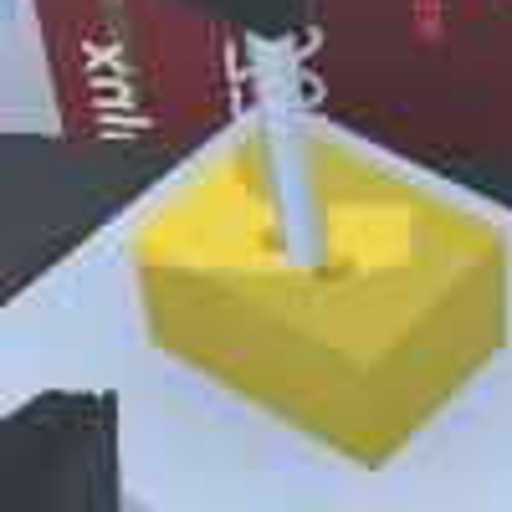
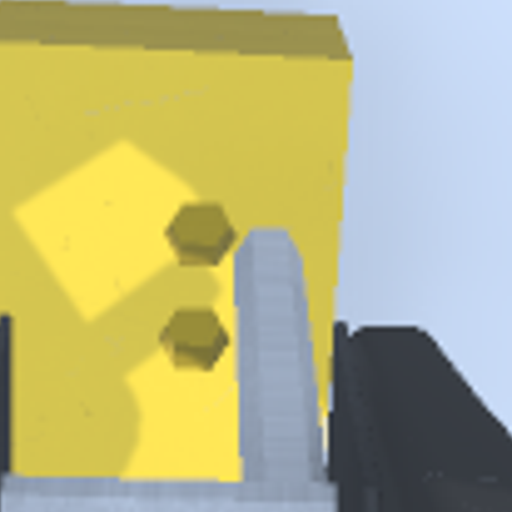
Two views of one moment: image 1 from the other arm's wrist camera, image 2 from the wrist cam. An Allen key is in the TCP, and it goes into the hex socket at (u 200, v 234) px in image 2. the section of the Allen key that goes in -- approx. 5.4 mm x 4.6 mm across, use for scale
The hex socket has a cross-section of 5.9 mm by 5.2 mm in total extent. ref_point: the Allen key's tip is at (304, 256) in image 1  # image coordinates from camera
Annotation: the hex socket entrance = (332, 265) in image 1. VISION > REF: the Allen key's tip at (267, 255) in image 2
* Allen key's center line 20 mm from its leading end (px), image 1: (283, 128)
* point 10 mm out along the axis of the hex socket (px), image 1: (327, 207)
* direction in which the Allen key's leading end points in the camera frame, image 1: [0.08, 0.66, 0.75]
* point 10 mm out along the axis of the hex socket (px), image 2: (200, 269)
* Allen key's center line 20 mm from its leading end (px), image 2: (274, 351)
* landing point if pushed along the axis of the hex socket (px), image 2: (265, 236)
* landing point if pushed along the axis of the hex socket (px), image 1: (307, 289)
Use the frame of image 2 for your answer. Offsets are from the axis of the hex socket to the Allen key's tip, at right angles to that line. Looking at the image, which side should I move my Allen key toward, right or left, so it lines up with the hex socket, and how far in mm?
Left, 5 mm
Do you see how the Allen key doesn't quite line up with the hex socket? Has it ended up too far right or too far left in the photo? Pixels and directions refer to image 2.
It's ended up too far right.
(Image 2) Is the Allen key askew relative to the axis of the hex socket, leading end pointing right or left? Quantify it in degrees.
1 degree right
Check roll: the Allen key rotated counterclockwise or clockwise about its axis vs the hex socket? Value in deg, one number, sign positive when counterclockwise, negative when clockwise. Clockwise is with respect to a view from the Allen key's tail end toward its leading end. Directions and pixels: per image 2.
2
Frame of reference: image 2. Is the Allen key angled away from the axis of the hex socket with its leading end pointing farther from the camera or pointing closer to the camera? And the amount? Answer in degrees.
4 degrees closer
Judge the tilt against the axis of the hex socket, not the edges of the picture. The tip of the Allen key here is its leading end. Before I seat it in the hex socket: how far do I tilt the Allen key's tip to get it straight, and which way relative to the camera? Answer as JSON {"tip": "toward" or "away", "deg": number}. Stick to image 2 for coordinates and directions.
{"tip": "away", "deg": 4}
